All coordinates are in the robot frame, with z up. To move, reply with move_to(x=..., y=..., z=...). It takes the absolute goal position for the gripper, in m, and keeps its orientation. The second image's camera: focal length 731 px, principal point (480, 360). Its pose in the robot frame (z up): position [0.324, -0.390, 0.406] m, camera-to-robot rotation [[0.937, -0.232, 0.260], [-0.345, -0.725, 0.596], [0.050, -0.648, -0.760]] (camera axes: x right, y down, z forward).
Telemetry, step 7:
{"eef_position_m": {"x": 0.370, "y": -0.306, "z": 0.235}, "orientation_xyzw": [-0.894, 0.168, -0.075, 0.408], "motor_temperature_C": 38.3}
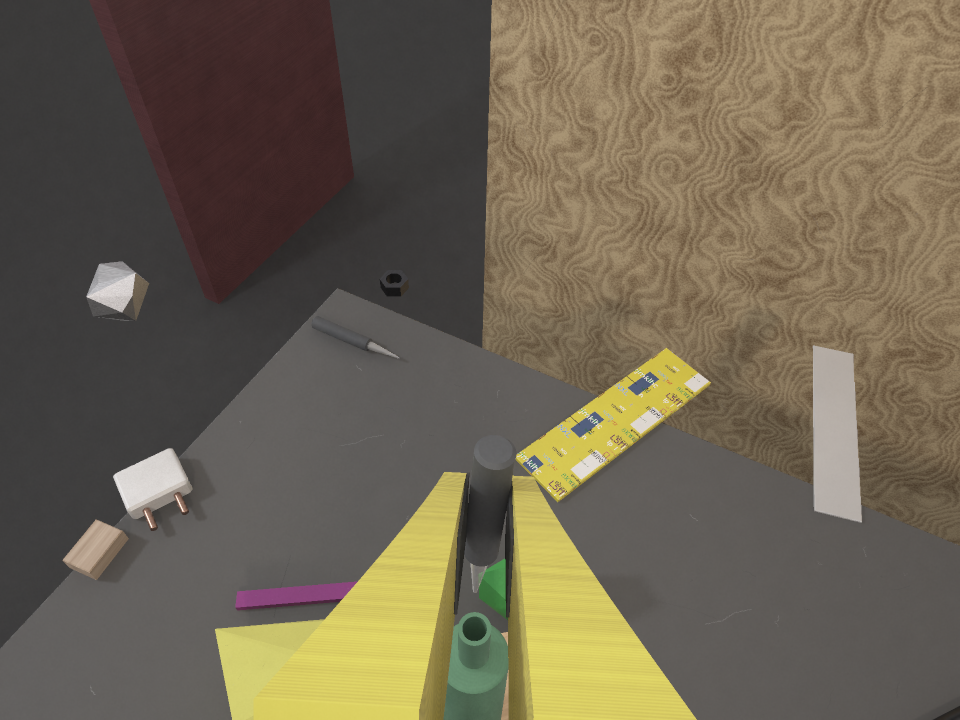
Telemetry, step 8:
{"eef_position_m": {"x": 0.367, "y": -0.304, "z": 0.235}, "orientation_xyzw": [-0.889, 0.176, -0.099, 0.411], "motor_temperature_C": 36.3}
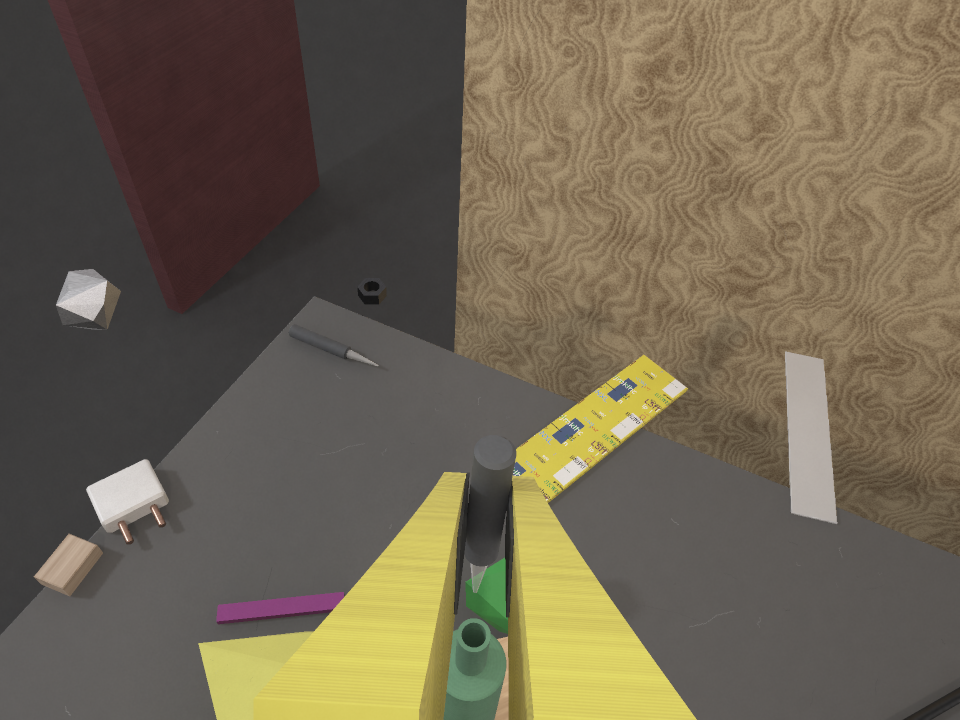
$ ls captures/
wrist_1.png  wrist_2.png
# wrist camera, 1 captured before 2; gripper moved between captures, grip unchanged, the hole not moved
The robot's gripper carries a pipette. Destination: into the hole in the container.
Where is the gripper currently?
{"x": 0.367, "y": -0.304, "z": 0.235}
